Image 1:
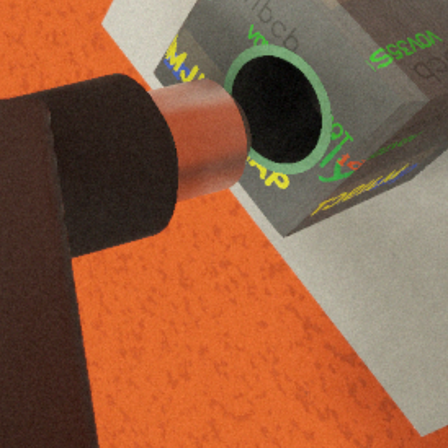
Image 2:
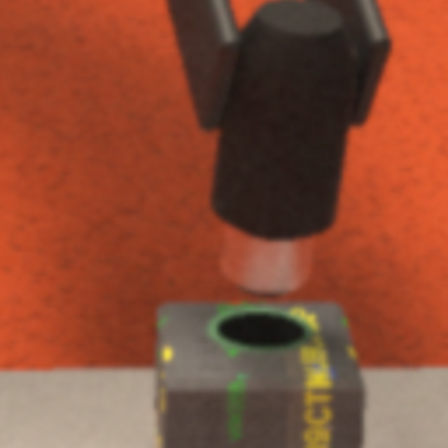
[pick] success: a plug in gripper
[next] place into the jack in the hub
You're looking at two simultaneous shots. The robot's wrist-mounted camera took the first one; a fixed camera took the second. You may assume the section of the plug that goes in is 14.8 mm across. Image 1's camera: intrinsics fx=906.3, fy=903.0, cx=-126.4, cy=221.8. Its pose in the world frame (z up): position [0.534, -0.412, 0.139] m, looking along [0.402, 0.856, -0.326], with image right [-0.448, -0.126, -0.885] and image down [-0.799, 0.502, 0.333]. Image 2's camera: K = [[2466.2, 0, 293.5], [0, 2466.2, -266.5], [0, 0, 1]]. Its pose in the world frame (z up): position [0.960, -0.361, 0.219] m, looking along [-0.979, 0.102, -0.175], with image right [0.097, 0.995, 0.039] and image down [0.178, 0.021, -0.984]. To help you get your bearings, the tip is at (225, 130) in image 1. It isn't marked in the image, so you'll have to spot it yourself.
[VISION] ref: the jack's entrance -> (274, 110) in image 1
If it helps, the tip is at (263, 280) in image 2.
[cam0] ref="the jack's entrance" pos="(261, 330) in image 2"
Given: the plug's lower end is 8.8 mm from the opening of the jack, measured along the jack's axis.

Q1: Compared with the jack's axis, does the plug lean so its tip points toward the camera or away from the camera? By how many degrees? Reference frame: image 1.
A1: toward, 7.1 degrees
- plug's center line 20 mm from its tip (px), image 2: (277, 174)
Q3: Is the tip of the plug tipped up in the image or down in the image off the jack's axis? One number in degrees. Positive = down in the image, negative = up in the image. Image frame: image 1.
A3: 6.2
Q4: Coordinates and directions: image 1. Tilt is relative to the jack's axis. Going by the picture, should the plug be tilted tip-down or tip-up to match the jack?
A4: tip-up
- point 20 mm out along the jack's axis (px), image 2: (265, 217)
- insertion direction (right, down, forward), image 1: [0.88, -0.33, 0.33]
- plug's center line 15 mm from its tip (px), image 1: (122, 157)
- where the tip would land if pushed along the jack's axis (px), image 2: (261, 329)
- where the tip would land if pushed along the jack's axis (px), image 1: (274, 111)
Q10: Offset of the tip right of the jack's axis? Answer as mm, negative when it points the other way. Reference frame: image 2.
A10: 0
